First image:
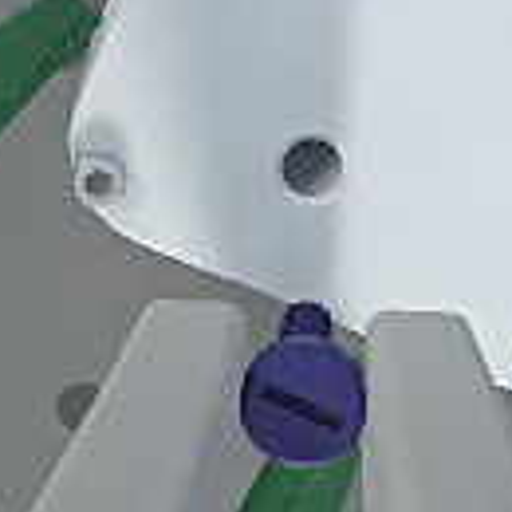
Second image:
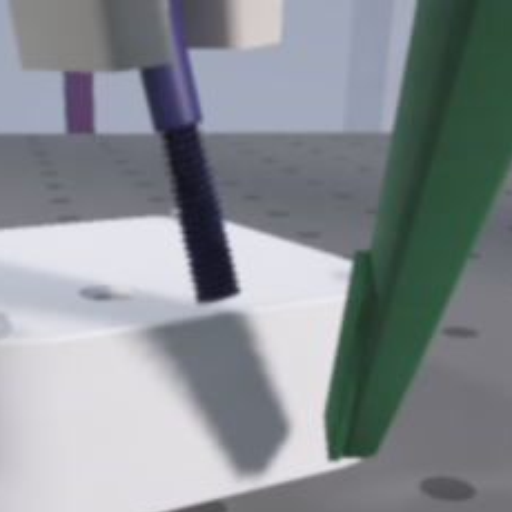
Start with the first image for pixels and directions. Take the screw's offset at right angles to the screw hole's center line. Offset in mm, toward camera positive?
-17 mm
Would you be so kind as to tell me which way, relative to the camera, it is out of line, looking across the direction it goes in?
Away from the camera
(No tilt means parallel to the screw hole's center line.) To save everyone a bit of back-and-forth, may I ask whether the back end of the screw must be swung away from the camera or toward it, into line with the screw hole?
Away
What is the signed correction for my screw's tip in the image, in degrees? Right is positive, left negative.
-2°
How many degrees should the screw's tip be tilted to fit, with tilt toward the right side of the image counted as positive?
-2°
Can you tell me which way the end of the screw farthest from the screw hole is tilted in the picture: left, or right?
Left
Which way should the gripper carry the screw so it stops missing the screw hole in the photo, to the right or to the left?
It should carry it to the right.
